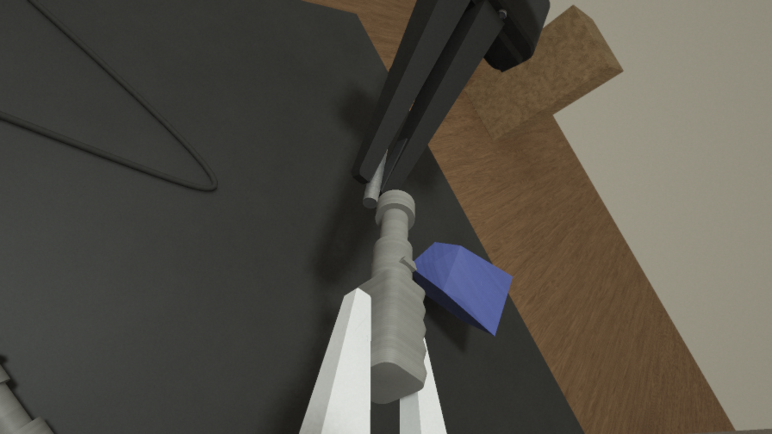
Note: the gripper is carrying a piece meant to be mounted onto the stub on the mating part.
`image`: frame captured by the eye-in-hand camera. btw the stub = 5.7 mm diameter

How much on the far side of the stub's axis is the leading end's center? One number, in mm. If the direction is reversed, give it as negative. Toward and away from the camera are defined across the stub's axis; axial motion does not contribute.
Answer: -6.6
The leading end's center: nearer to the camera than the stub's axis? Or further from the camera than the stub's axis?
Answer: Nearer
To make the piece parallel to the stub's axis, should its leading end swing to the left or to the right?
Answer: Right
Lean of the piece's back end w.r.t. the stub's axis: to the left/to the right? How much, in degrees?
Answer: Right, 2°
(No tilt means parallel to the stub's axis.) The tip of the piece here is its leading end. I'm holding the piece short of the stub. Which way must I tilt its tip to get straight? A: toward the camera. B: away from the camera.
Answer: A
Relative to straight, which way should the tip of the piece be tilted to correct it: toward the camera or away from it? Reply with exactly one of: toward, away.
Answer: toward
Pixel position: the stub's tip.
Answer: (370, 203)
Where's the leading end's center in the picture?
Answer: (395, 205)
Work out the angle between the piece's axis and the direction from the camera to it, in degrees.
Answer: 36°
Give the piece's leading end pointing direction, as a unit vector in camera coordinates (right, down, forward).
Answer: [0.06, -0.61, 0.79]
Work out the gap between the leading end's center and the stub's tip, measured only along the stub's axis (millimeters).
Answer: 5.5 mm
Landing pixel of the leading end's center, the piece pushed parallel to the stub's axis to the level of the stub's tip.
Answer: (397, 194)
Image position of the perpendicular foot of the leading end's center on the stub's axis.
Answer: (367, 213)
